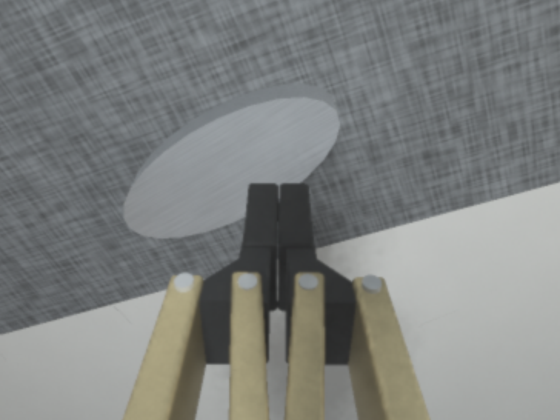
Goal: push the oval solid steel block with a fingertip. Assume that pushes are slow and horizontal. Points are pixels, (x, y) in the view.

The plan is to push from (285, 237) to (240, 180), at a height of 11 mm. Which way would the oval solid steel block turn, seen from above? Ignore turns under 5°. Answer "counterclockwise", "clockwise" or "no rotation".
no rotation
